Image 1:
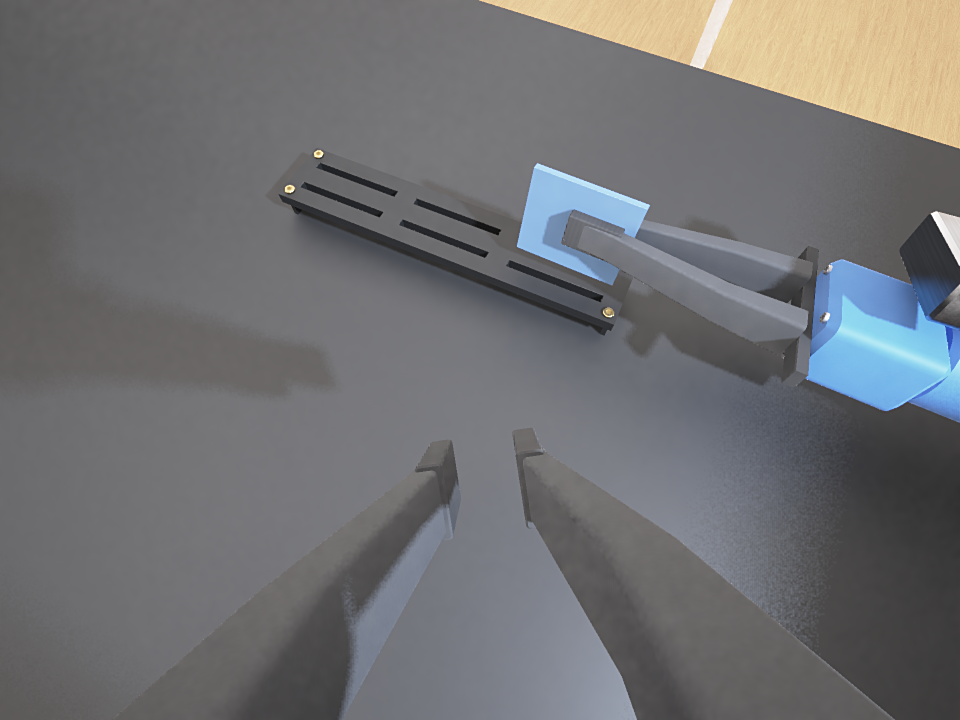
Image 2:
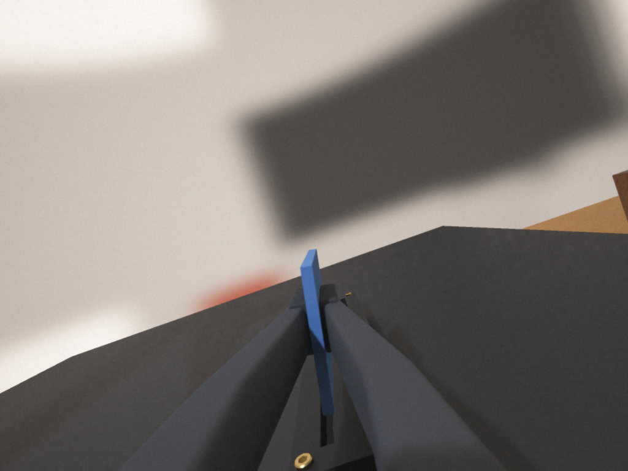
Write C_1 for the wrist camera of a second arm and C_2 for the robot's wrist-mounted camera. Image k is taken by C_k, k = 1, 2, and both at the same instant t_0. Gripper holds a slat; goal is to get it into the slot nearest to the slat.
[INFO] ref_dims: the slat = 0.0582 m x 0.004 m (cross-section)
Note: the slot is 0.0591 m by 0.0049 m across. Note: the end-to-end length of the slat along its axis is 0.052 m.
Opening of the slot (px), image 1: [554, 280]
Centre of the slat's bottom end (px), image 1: [564, 263]
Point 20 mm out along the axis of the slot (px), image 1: [559, 259]
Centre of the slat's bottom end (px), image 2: [328, 375]
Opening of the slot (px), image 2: [325, 400]
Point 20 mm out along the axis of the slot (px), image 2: [310, 357]
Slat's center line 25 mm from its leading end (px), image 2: [319, 318]
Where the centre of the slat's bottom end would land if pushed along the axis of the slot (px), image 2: [337, 400]
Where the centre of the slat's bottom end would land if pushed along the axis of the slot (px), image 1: [561, 275]
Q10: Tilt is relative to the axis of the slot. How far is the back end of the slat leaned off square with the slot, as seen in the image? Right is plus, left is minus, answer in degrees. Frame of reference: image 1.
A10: 3.1°
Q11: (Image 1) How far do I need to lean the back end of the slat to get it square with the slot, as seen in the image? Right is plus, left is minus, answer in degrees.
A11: -3.1°
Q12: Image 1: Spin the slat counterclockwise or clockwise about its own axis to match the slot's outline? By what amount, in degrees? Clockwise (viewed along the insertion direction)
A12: 0.9° counterclockwise
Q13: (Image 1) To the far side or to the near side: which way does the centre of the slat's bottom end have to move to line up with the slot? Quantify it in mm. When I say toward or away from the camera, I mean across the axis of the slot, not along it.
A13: 4.6 mm to the near side
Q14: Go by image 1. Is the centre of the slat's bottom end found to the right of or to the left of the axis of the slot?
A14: Right
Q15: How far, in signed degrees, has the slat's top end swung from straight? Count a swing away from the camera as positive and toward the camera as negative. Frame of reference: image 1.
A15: +10.9°
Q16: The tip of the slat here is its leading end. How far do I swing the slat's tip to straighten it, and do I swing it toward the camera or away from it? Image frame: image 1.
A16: 10.9°, away from the camera
